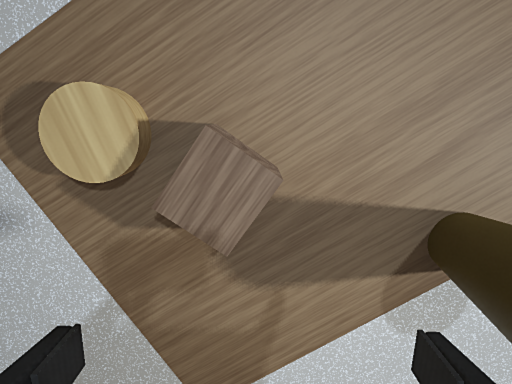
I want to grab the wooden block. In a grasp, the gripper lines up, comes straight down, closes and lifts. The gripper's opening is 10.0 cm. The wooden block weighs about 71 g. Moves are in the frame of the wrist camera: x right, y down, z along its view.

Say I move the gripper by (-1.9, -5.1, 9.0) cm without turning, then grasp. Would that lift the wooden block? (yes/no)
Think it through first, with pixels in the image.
Open fingertips: (136, 184) and (305, 187)
Their height above the table: 2.5 cm
Way in: clear.
The fingers overlap it by 2.1 cm from their tips.
Width at the pads: 6.7 cm
Once gripped, the pads press on it about 20° from head-on.
Weight: about 71 g
Center of mass: (221, 185), 0.0 cm horizontally from the middle of where it's gripped
The pads can hold that.
Answer: yes
